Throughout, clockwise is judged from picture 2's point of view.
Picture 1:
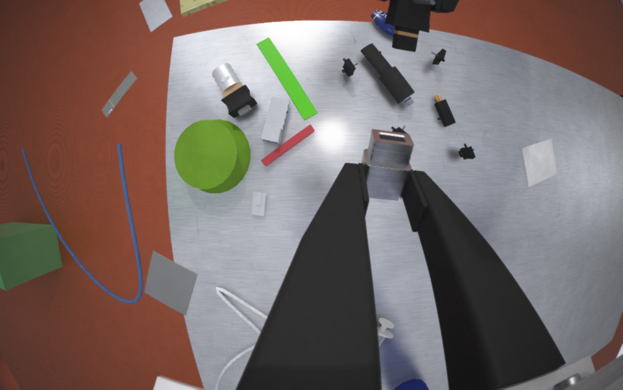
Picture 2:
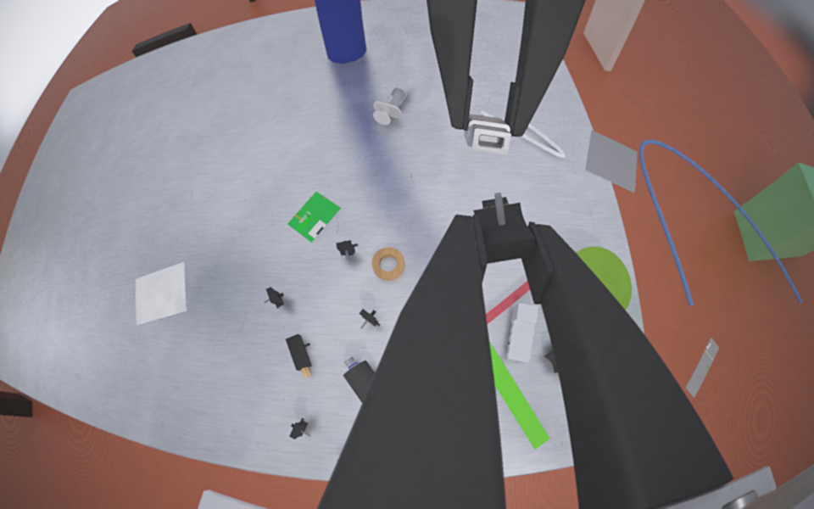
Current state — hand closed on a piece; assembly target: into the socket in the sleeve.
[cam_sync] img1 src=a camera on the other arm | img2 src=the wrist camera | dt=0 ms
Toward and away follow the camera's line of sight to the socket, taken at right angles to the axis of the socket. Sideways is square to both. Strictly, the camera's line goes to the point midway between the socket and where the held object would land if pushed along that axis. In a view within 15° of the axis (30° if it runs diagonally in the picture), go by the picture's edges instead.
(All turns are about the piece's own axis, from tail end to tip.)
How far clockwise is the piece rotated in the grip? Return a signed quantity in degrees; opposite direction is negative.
-18.5
